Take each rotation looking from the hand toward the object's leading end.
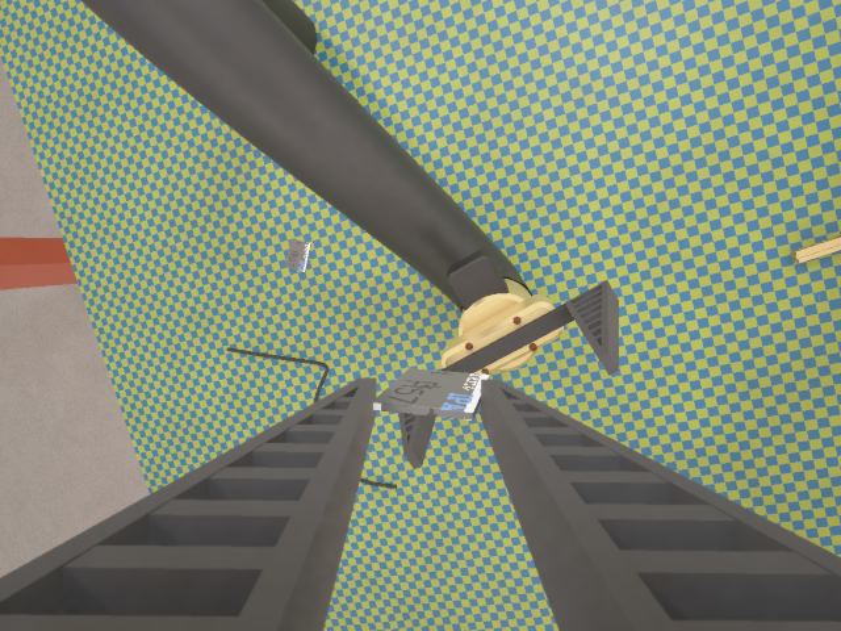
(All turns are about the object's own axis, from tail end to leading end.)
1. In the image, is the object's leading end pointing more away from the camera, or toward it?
away
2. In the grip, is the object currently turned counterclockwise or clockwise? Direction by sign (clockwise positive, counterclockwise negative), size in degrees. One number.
0
